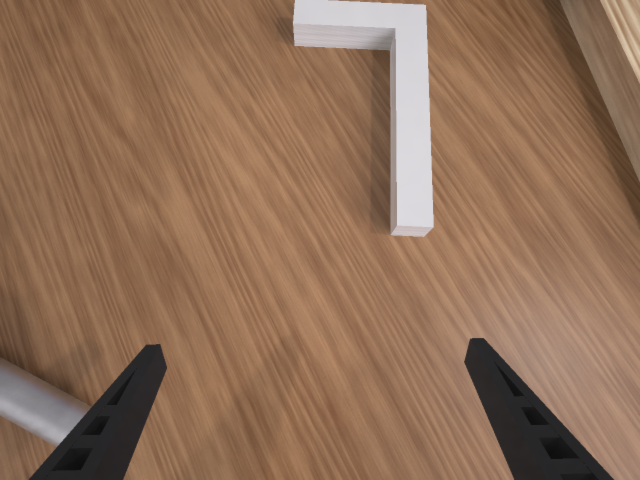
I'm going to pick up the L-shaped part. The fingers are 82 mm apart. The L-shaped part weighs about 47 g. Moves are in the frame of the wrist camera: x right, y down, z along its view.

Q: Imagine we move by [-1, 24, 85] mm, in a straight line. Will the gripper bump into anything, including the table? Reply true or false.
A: true

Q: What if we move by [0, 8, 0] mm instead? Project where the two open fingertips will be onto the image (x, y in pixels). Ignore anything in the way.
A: [163, 384] and [467, 378]

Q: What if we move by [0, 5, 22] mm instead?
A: [191, 351] and [441, 346]

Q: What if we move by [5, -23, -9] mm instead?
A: [167, 273] and [500, 267]
